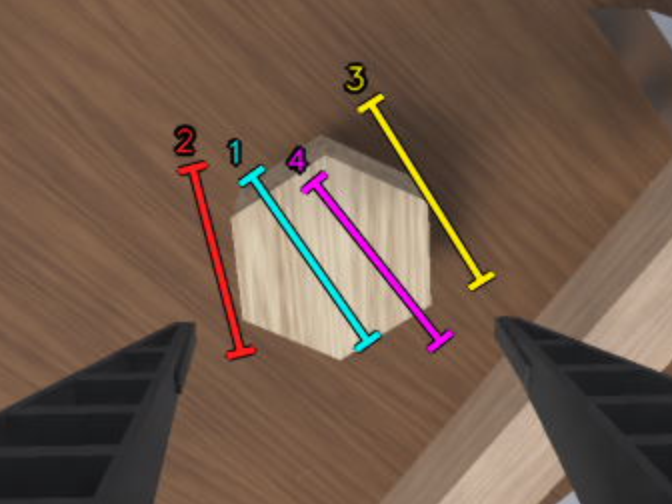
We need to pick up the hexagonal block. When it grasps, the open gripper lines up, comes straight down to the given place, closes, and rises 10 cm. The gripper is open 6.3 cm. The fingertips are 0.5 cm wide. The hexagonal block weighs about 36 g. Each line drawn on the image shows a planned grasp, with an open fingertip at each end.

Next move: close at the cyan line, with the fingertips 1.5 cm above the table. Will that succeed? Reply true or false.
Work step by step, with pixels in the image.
Open fingertips: (251, 176) and (367, 341)
Way in: clear.
The fingers overlap it by 0.9 cm from their tips.
Width at the pads: 5.2 cm
Once gripped, the pads press on it head-on.
Weight: about 36 g
Center of mass: (330, 244), 0.7 cm horizontally from the middle of where it's gripped
The pads can hold that.
Answer: true
